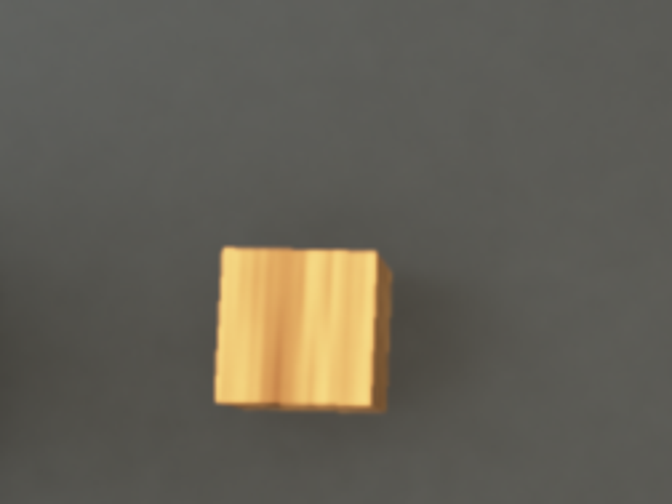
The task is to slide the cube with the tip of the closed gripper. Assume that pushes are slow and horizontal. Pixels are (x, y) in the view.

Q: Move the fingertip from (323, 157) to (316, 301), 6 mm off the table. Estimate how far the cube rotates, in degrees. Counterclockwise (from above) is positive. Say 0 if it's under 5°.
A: 0
